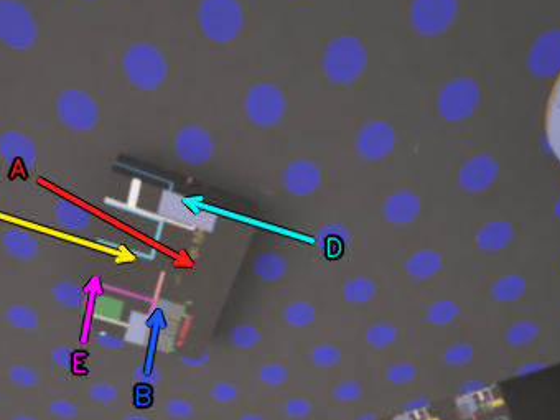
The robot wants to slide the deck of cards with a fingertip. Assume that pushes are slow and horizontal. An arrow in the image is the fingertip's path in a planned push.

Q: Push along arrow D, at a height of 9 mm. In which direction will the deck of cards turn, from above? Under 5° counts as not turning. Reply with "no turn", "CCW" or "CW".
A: CCW
